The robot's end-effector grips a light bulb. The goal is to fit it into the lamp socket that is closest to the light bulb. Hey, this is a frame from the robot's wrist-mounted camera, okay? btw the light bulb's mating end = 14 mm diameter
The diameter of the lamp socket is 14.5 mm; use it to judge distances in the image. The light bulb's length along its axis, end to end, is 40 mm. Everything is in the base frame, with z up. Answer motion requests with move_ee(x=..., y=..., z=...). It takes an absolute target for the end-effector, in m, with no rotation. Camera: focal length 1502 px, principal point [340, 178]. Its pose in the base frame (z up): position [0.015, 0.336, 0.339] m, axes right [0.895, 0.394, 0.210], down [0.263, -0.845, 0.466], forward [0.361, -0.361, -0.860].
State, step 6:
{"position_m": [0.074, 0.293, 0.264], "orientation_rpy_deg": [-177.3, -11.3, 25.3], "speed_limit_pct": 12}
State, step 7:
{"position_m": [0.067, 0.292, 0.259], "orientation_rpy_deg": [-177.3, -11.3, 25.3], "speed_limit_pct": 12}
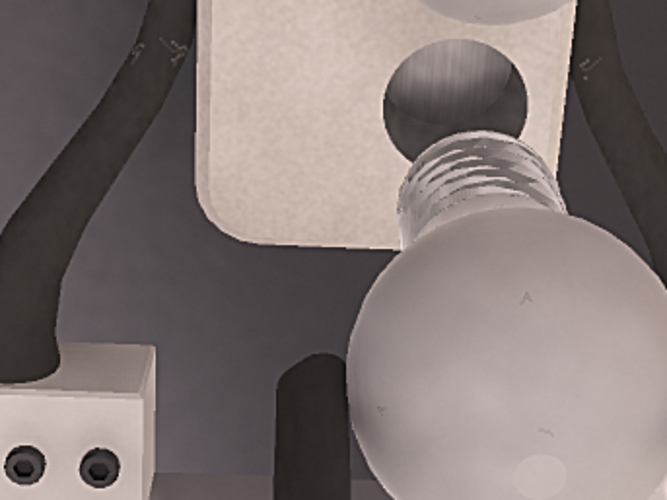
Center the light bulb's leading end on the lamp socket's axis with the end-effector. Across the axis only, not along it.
move_ee(x=0.067, y=0.292, z=0.259)
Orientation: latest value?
[-177.3, -11.3, 25.3]
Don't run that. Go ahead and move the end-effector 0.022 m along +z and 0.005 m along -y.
move_ee(x=0.067, y=0.287, z=0.281)
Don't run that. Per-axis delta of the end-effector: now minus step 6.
[-0.007, -0.001, -0.005]
